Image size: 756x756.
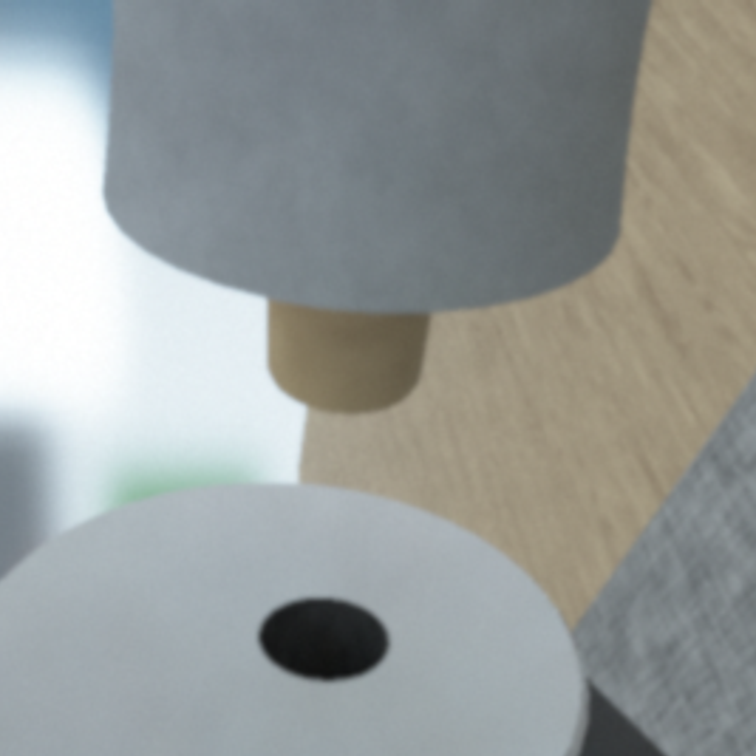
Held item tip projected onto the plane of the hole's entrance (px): [322, 648]
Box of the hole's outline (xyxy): [258, 597, 390, 681]
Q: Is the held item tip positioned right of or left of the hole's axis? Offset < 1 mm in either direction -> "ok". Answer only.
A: ok
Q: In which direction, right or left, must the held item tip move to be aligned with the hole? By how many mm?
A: Right, 0.1 mm
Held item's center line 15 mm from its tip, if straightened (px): [361, 126]
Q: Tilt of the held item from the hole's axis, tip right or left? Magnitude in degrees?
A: Left, 1°
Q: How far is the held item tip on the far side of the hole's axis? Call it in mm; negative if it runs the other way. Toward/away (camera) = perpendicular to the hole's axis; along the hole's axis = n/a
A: -1.8
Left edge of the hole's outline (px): [258, 631]
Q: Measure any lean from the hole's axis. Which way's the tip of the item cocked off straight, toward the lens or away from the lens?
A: Away
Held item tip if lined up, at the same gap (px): [344, 362]
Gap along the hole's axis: 26.5 mm
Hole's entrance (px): [324, 636]
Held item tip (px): [342, 372]
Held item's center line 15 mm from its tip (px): [365, 136]
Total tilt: 10°
